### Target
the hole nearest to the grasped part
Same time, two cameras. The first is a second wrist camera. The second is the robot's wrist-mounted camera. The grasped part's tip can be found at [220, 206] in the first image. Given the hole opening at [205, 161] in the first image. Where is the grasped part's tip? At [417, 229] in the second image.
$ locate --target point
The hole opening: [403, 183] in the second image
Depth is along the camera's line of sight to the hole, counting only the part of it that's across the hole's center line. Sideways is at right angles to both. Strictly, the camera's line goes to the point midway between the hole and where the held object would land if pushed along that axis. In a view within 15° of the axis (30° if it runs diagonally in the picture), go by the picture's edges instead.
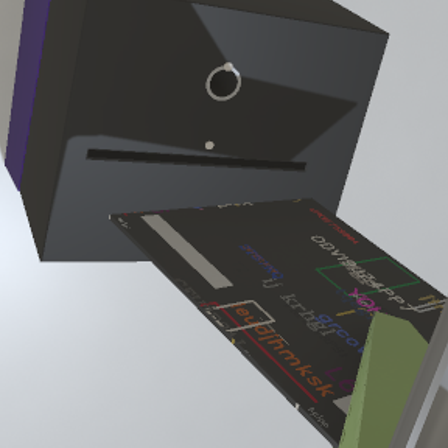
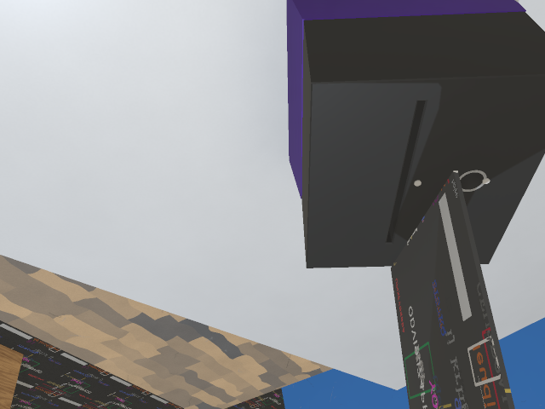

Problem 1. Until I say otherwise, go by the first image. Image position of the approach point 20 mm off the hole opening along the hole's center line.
[234, 200]
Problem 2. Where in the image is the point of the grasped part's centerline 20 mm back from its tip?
[277, 254]
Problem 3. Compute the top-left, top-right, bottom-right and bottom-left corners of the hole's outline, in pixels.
[91, 150], [305, 163], [303, 170], [90, 158]
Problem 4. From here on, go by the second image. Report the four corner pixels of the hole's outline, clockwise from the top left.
[417, 103], [425, 102], [392, 242], [386, 242]
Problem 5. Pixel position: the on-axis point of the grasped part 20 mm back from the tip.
[430, 306]
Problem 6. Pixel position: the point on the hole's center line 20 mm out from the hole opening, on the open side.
[419, 235]
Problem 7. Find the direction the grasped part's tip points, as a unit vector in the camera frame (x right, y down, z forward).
[0.00, -0.87, 0.49]
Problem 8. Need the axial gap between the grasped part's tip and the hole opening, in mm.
21
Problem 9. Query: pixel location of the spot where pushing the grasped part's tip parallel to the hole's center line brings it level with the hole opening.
[400, 175]
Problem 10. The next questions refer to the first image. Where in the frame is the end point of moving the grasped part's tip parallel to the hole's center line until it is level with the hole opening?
[191, 165]
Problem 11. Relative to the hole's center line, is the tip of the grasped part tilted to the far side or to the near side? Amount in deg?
12° to the near side
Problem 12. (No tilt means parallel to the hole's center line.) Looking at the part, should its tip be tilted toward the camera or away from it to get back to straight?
away
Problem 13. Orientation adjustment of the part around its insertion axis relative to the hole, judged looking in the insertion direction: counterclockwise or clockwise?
counterclockwise
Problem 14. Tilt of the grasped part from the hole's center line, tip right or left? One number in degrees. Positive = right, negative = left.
-10
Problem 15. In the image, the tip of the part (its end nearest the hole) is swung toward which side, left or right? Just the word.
left
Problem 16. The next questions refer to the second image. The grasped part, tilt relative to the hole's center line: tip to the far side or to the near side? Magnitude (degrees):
14° to the near side
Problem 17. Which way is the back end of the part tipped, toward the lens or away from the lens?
Away from the lens
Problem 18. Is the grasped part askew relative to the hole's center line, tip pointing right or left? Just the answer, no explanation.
Right
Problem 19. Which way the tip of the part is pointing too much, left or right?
It points too much to the right.
